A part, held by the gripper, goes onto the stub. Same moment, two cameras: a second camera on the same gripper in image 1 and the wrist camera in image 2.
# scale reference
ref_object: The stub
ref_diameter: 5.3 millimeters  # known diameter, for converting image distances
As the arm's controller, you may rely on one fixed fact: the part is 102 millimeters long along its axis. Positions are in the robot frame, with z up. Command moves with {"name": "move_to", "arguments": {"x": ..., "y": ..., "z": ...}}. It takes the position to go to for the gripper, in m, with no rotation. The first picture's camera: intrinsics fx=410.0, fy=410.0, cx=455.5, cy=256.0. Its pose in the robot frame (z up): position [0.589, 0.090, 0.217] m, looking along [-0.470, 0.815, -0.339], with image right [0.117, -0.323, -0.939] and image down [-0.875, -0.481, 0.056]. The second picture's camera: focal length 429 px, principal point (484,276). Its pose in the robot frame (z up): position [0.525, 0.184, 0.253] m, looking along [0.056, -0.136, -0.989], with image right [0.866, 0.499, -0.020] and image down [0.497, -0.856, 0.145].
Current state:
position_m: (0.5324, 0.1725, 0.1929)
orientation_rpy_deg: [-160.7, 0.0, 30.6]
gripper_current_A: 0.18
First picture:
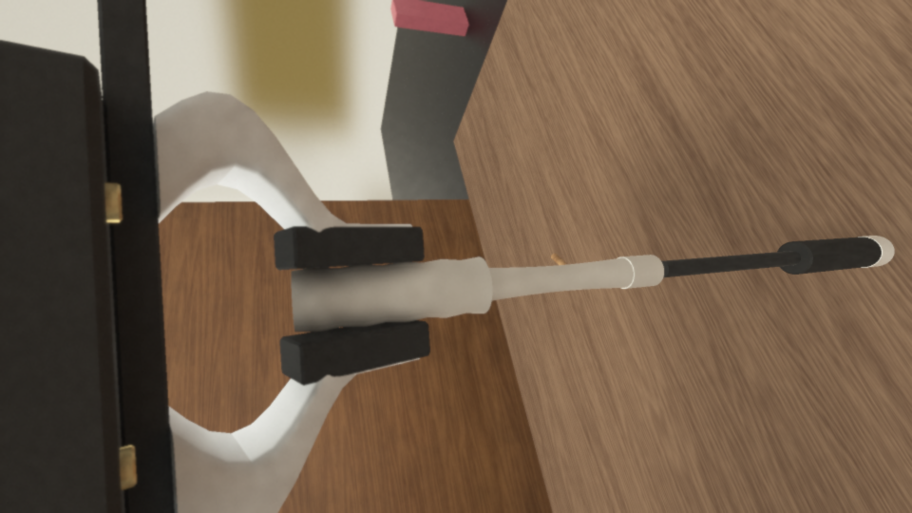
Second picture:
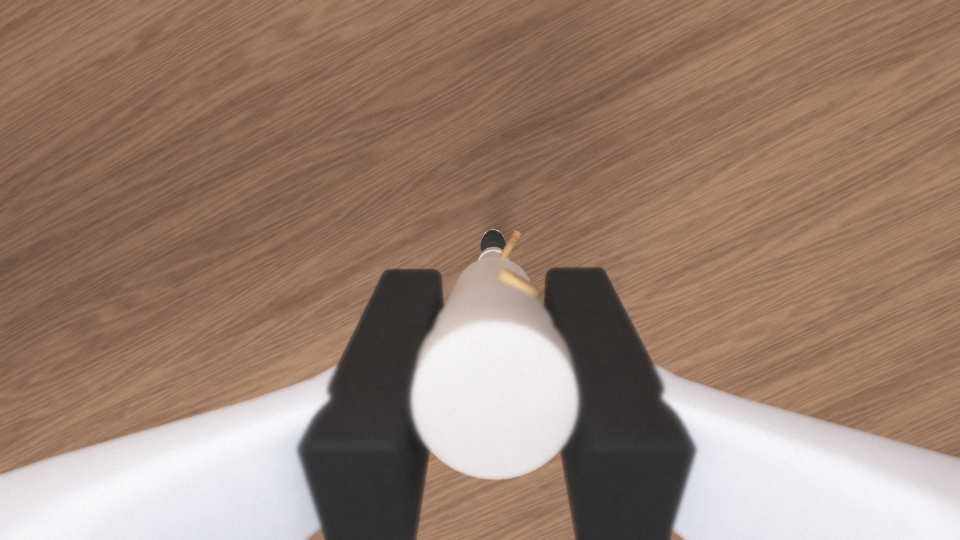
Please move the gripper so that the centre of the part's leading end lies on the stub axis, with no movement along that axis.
{"name": "move_to", "arguments": {"x": 0.5324, "y": 0.1725, "z": 0.1929}}

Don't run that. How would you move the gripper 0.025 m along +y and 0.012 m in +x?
{"name": "move_to", "arguments": {"x": 0.5444, "y": 0.1975, "z": 0.1929}}

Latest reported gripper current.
0.18 A
